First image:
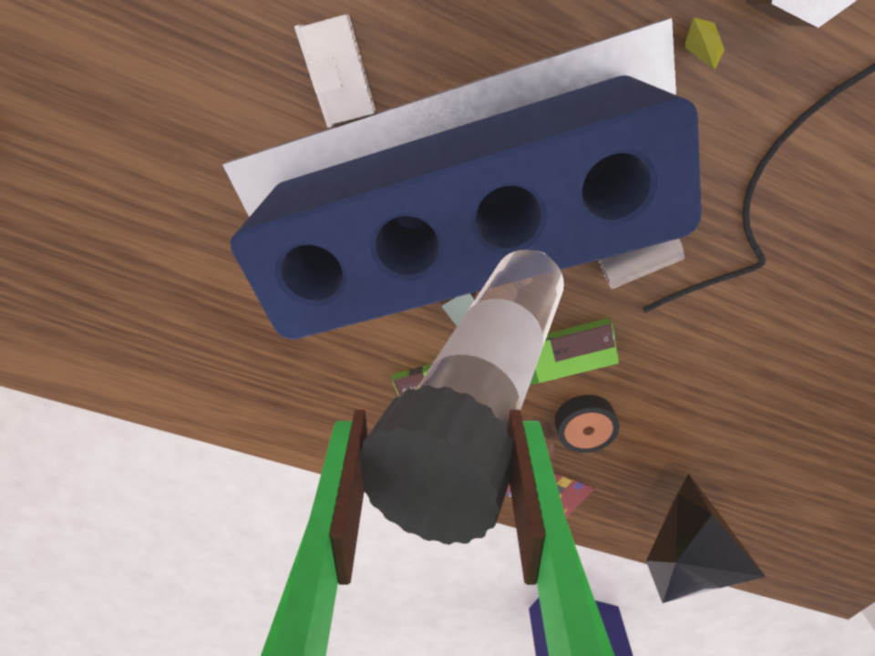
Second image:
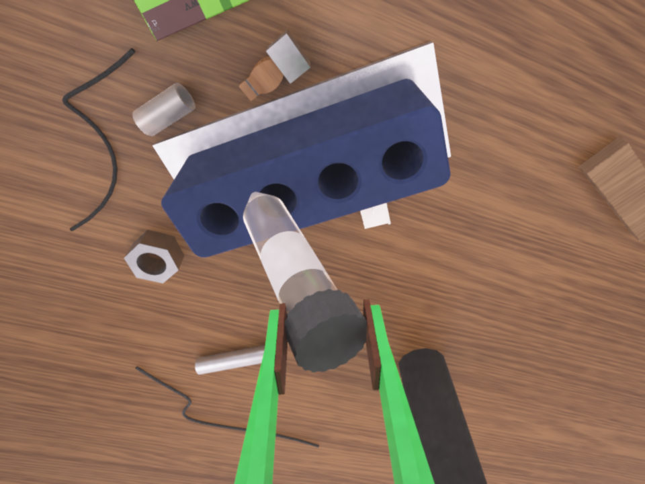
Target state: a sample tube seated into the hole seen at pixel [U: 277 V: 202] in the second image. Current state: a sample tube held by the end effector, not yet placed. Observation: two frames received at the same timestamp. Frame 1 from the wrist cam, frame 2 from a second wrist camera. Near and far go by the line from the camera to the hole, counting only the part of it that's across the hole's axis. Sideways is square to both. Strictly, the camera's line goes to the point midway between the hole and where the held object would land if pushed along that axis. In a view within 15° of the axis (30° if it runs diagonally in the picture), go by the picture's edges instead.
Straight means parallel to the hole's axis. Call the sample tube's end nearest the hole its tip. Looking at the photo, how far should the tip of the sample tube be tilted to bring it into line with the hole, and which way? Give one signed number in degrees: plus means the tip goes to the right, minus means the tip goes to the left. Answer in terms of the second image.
20°
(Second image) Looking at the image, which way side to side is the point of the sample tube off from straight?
Left
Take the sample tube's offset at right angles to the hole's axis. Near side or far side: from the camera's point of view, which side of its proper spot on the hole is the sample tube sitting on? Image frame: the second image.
Near side
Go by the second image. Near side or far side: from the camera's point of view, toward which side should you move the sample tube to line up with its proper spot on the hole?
Far side
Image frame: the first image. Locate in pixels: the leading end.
(539, 258)
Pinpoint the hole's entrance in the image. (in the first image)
(509, 219)
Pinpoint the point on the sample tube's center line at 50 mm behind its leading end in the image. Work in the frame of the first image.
(507, 324)
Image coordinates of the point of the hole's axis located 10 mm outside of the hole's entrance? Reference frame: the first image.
(512, 229)
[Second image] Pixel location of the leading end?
(255, 196)
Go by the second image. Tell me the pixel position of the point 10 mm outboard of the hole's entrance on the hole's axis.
(275, 210)
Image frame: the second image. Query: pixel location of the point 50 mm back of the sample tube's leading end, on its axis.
(280, 243)
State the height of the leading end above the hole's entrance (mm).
11 mm
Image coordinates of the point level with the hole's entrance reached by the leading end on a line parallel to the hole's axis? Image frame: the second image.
(257, 187)
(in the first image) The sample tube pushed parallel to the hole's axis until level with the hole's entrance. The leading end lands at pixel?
(535, 247)
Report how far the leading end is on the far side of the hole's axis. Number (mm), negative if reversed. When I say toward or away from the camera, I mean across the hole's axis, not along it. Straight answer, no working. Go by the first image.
+14
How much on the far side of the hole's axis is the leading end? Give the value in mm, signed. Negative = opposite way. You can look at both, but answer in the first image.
+14
